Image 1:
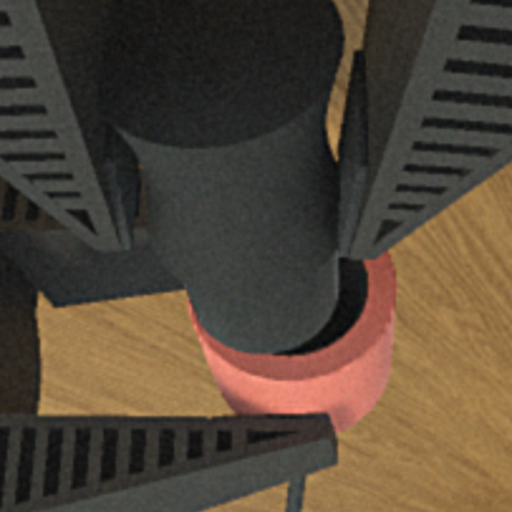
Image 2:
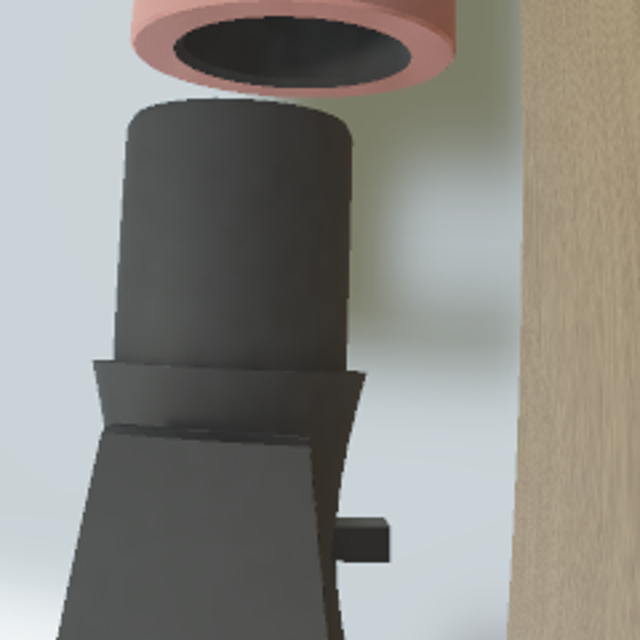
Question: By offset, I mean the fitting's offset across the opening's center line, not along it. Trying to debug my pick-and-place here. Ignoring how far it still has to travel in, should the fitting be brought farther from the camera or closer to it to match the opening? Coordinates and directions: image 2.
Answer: Farther
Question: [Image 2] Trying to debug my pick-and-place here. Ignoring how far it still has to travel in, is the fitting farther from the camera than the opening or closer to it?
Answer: Closer
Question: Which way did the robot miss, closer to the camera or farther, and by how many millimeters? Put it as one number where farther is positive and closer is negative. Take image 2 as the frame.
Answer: -3.1 mm
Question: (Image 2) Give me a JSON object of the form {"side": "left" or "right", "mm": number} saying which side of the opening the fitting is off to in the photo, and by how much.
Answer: {"side": "left", "mm": 5.0}
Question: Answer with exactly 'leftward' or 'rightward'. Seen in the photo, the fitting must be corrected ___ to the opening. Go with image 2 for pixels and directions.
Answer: rightward
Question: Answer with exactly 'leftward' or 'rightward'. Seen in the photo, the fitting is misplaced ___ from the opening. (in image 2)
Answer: leftward
